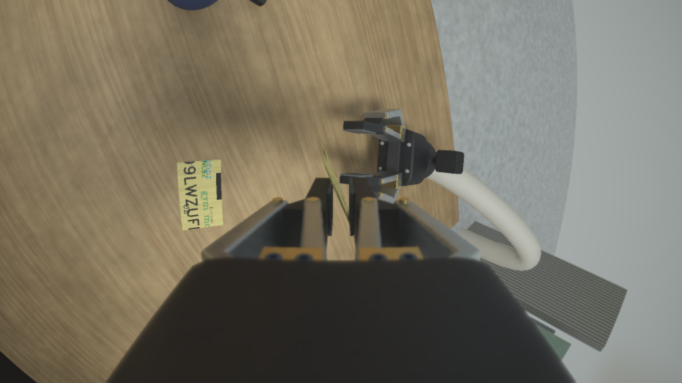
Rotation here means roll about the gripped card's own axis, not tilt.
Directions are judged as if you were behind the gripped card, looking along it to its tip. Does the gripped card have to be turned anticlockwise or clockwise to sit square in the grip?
clockwise

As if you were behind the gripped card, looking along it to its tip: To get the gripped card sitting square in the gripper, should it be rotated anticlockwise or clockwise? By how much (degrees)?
22 degrees clockwise

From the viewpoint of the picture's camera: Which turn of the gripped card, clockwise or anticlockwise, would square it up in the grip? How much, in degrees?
22 degrees clockwise

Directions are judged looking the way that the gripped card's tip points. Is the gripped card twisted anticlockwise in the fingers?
yes
